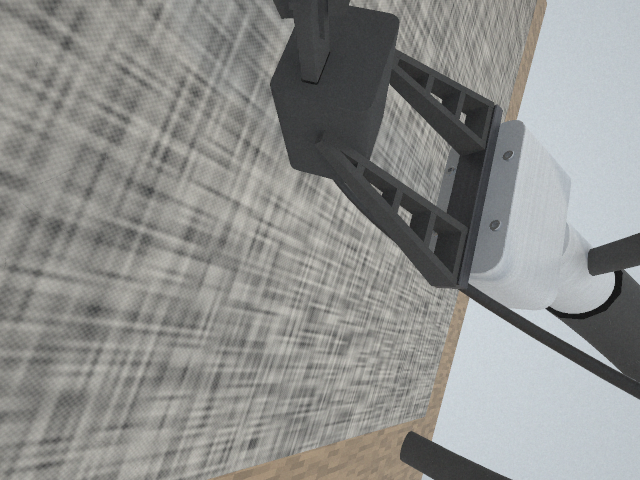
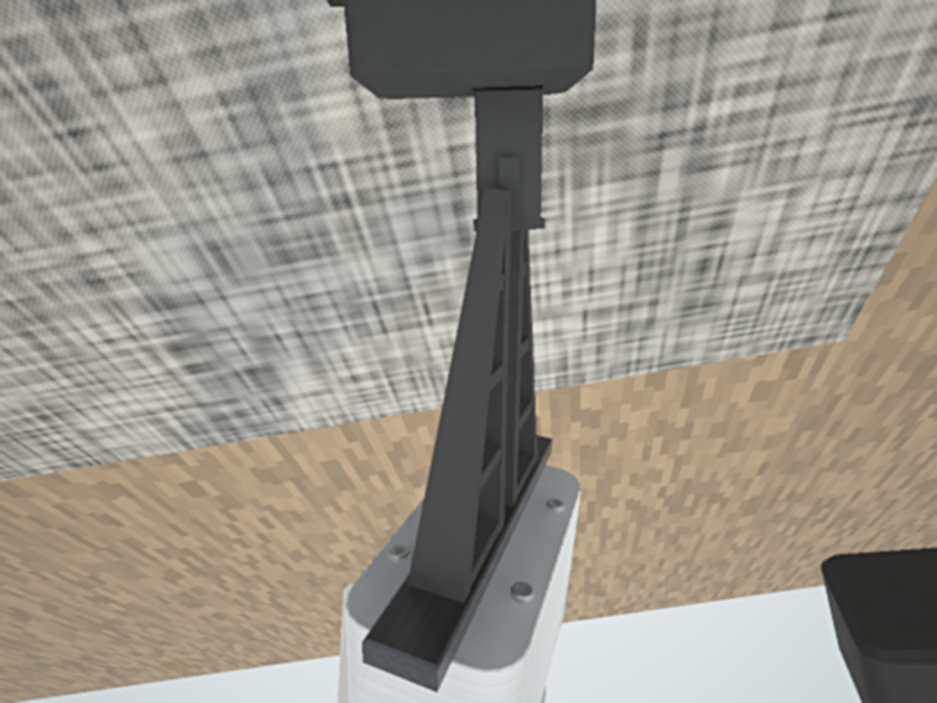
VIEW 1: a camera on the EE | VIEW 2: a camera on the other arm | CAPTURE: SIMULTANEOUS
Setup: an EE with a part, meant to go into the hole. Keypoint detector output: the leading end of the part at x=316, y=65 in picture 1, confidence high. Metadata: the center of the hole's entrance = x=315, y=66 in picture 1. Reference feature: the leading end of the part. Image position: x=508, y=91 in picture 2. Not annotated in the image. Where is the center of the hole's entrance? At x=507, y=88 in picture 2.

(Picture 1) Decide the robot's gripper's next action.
It's lined up and straight, so slide it straight in.
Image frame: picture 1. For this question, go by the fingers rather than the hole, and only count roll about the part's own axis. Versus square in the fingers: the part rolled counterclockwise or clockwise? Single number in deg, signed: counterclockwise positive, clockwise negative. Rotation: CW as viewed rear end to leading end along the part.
-20
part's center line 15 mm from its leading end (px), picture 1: x=312, y=21
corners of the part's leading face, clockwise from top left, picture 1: x=314, y=47, x=330, y=50, x=317, y=83, x=301, y=80
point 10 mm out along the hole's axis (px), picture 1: x=313, y=38
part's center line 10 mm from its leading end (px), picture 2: x=508, y=147
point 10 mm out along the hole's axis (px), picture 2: x=507, y=144
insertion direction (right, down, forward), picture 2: [-0.03, -0.95, -0.32]
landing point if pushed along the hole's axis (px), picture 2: x=508, y=88
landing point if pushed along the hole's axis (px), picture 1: x=316, y=66
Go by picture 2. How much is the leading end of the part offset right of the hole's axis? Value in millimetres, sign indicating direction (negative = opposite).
0.1
